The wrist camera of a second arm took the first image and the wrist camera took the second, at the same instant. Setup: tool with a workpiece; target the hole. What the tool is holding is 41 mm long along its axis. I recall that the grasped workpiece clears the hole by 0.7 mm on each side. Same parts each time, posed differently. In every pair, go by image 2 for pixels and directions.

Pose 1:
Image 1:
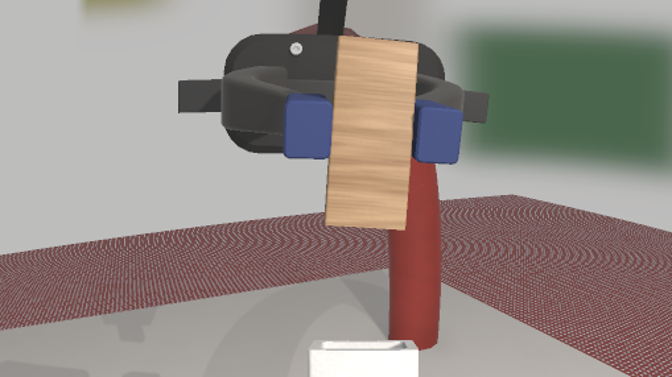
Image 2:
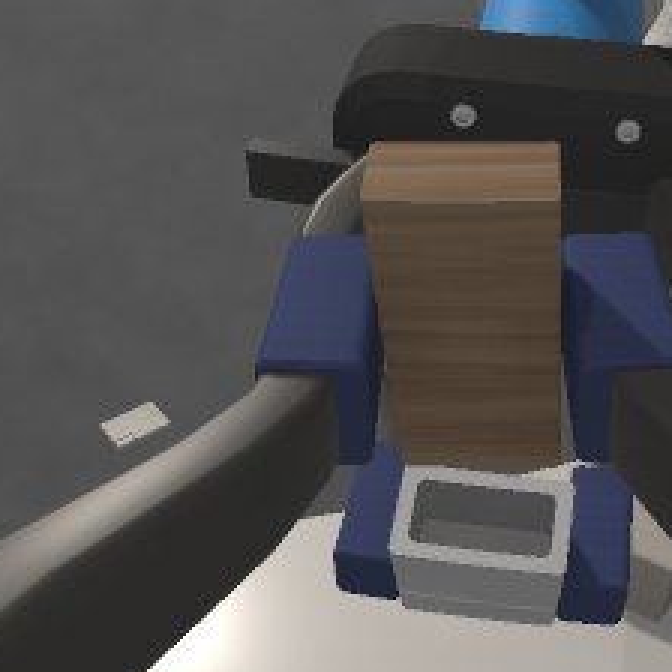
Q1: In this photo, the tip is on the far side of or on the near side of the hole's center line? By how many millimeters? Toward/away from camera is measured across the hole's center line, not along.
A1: 0.0 mm
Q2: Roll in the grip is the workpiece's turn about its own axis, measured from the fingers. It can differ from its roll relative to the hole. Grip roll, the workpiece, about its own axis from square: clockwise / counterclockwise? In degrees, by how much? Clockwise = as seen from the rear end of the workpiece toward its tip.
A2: 3.2° clockwise
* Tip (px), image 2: [482, 438]

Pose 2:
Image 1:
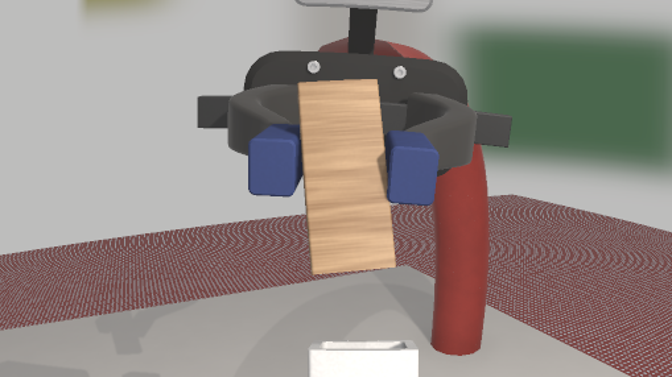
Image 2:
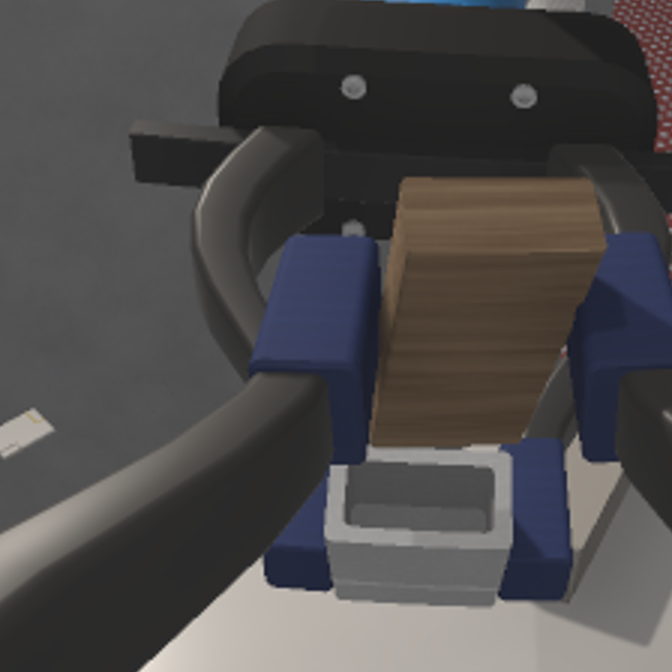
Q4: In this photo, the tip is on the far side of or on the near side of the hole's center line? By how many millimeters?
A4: 4.1 mm to the far side
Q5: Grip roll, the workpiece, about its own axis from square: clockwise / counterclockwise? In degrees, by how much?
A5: 5.9° counterclockwise
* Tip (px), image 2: [443, 415]

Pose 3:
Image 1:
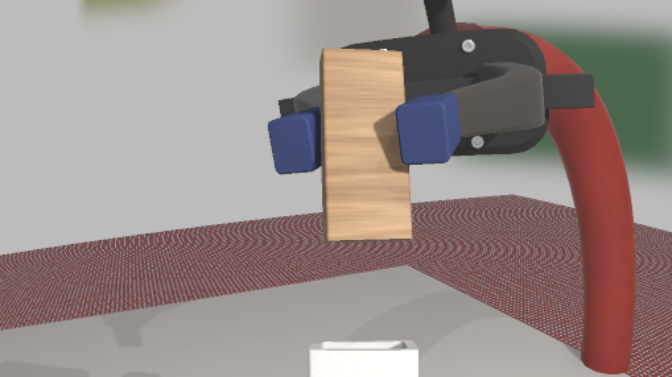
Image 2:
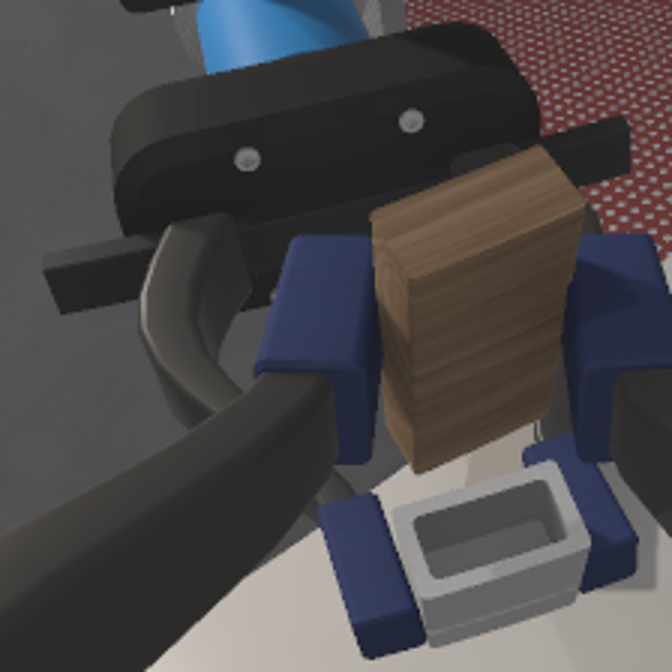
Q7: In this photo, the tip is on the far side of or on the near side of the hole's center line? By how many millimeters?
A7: 5.8 mm to the far side
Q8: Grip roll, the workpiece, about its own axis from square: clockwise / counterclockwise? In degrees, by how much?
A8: 28.4° counterclockwise
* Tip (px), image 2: [467, 418]

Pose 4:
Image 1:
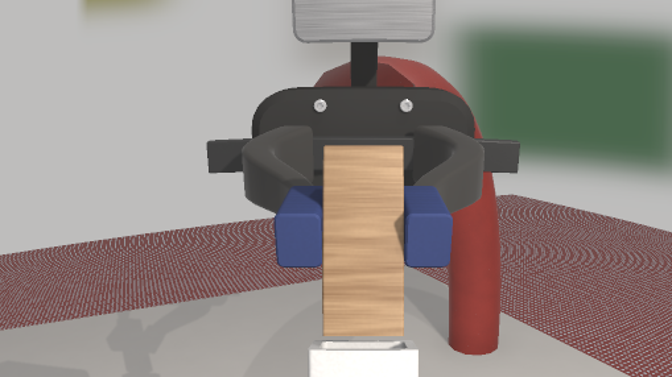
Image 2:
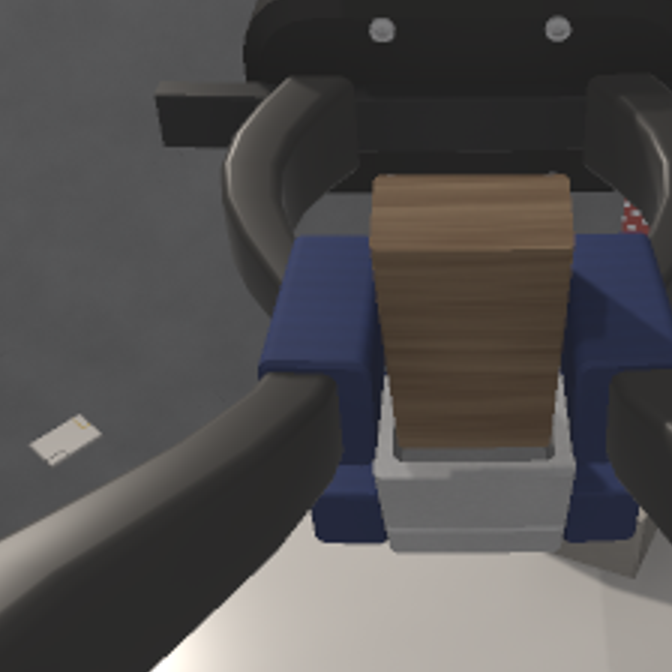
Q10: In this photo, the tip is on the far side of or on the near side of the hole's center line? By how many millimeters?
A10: 0.0 mm
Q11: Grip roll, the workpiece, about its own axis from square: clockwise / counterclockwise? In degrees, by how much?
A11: 0.0°
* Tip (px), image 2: [473, 417]

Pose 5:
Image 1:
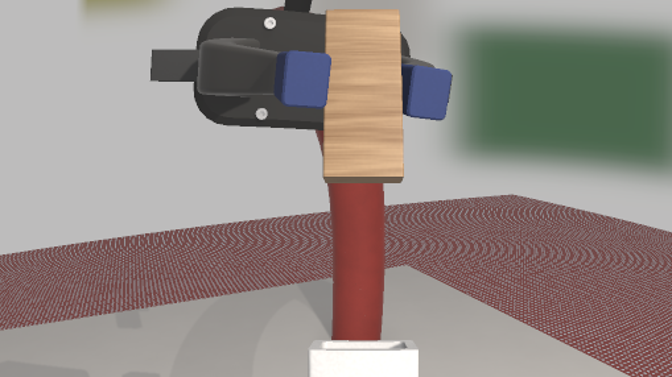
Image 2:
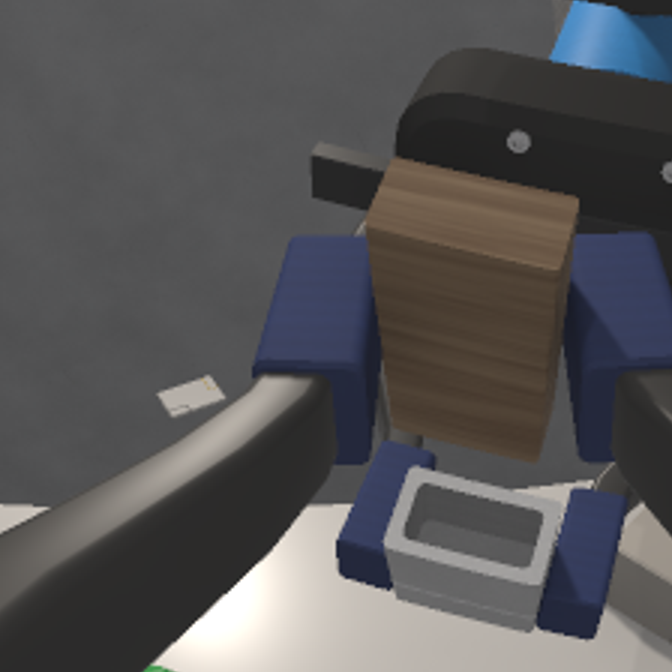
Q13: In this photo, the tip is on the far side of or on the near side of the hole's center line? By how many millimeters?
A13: 0.4 mm to the far side
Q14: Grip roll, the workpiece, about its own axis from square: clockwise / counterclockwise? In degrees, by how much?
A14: 16.4° clockwise
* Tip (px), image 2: [472, 417]

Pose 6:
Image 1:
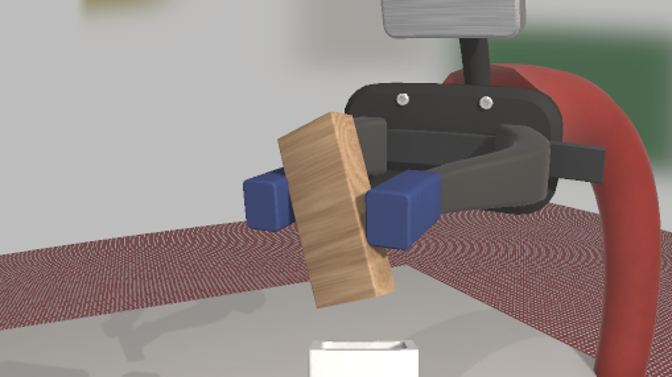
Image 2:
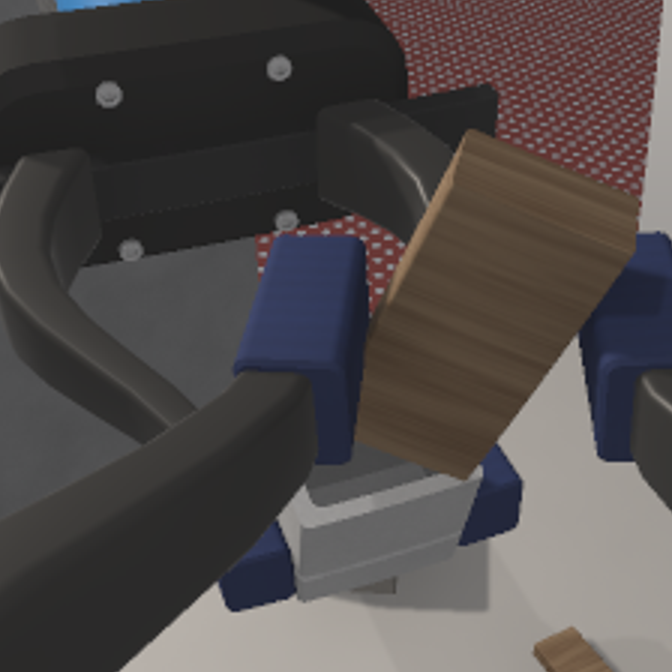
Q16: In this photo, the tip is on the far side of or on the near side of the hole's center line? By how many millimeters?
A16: 0.9 mm to the near side
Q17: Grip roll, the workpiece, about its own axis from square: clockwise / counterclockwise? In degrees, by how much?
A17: 11.1° clockwise
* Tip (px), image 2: [402, 428]
